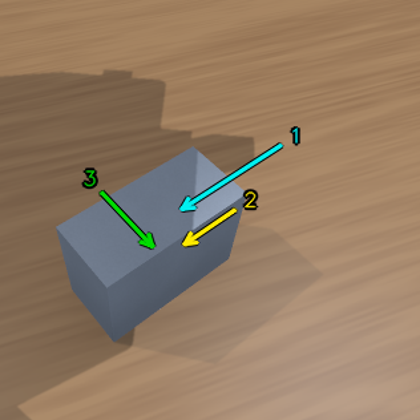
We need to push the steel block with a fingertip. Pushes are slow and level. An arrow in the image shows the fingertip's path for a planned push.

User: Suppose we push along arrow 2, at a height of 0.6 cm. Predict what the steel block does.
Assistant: It slides along with almost no turn.
